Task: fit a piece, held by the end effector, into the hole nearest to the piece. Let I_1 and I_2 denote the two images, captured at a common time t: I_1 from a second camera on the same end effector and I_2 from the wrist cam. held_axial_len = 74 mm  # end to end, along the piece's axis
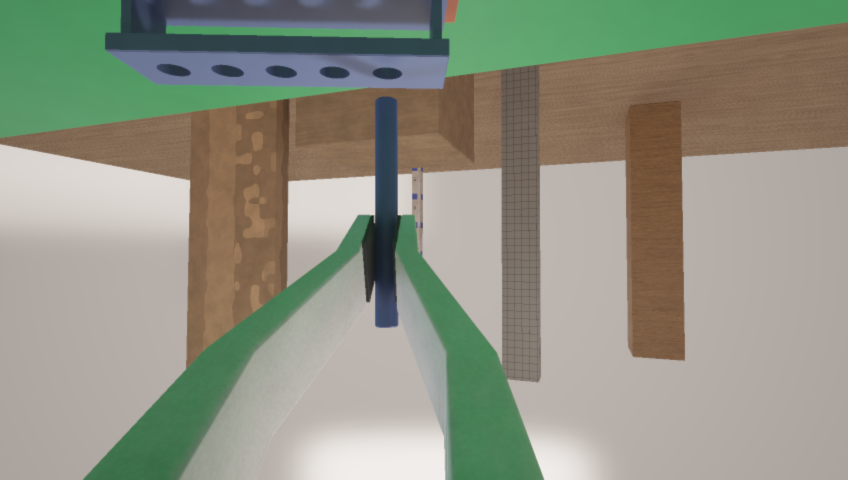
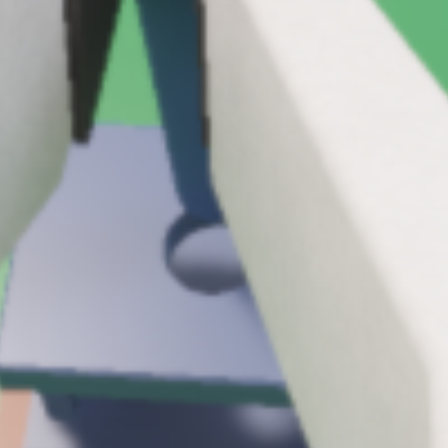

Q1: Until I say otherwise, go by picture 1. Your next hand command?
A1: Swing the piece's rear end 2° further from the camera, pivoting on its tip. Move the piece 2 mm nearer to the camera. Then push it straight in.
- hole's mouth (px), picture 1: (387, 73)
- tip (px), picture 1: (386, 100)
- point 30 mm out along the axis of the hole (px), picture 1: (386, 165)
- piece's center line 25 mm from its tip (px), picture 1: (386, 175)
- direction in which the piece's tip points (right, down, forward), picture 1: [-0.01, -1.00, 0.08]
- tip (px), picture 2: (215, 185)
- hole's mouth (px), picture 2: (214, 247)
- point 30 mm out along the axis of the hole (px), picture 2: (191, 83)
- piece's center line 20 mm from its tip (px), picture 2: (197, 81)
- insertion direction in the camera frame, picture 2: [0.02, 0.60, 0.80]
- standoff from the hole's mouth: 8 mm
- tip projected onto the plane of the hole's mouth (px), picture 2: (221, 225)
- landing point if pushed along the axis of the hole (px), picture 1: (386, 76)
